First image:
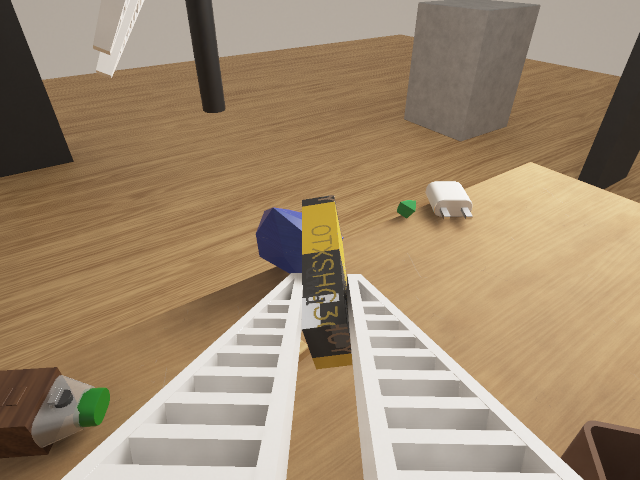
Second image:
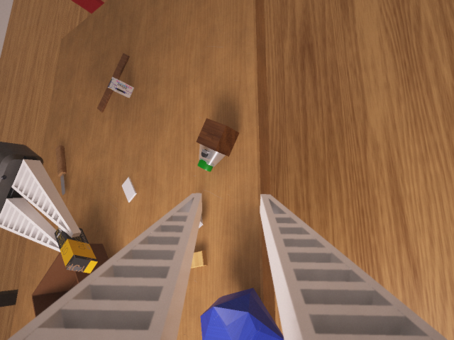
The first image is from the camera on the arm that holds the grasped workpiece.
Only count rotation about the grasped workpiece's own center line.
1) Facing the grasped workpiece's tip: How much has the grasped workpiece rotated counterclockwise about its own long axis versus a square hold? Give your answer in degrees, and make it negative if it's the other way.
-10
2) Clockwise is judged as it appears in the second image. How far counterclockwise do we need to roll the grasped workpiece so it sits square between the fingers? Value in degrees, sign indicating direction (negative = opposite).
10
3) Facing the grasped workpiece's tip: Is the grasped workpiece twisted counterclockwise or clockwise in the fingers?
clockwise
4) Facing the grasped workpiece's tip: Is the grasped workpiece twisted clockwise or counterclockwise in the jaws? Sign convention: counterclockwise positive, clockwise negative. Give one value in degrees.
-10
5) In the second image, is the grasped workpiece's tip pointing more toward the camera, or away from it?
toward
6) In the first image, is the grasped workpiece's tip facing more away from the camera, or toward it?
away
